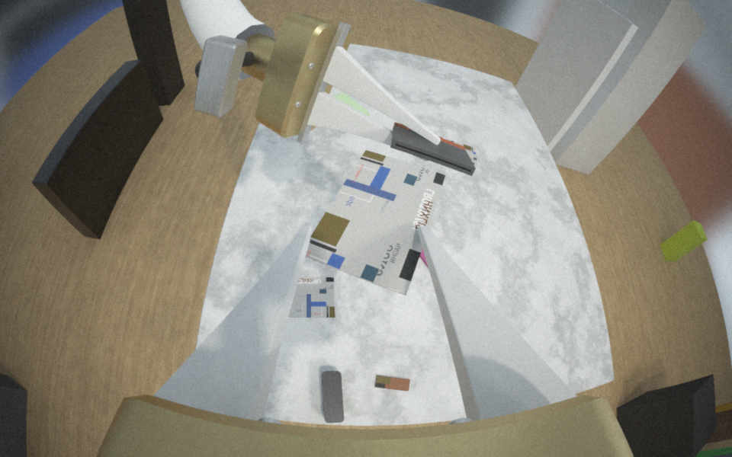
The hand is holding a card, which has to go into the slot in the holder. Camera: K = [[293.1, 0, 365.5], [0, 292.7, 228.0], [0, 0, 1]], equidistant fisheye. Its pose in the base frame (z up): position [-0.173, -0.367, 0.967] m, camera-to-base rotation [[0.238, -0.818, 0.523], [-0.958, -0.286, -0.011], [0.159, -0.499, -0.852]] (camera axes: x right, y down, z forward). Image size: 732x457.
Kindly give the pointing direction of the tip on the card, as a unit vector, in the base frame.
[0.99, -0.15, -0.05]
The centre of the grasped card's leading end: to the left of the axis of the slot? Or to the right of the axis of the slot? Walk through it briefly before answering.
Tip at (405, 162), slot at (434, 157)
Gap along the axis ≈ 8.0 mm
Pushed straight in, it lands at (405, 157)
Its miss has a component of 29.2 px to the left
Scale that way ≈ 1.5 px/mm
Offset = 29.2 / 1.5 = 19.5 mm
Answer: Left
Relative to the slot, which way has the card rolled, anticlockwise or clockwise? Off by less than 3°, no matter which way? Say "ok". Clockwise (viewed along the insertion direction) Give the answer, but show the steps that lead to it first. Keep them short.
Across its tip, its midline runs from (367, 150) to (443, 174)
Matched to the slot, that would run from (368, 146) to (441, 178)
So it's rolled about 8° anticlockwise
Answer: Anticlockwise
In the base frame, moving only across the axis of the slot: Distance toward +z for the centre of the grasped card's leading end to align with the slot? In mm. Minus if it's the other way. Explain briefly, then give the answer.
Move to the right ≈ 19.4 mm, along [0.21, -0.90, 0.39]
Move away from the viewer ≈ 2.8 mm, along [-0.33, -0.44, -0.84]
z: 19.4 × 0.39 + 2.8 × -0.84 = 5.2 mm
Answer: 5.2
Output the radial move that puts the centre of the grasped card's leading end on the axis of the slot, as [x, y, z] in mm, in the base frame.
[3.2, -18.7, 5.2]
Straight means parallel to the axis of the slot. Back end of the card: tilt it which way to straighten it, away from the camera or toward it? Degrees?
Toward the camera, 13°
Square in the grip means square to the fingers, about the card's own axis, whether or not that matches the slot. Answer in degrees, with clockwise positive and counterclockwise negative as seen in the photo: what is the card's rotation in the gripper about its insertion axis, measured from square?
+3°
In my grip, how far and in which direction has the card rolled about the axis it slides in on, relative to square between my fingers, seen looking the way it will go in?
3° clockwise
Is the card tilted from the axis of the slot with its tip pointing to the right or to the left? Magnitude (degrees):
Right, 19°
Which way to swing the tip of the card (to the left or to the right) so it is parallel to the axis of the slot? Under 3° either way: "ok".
Left
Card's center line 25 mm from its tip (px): (393, 187)
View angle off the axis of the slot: 22°
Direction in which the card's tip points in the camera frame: [0.37, -0.74, 0.56]
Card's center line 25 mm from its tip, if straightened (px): (405, 178)
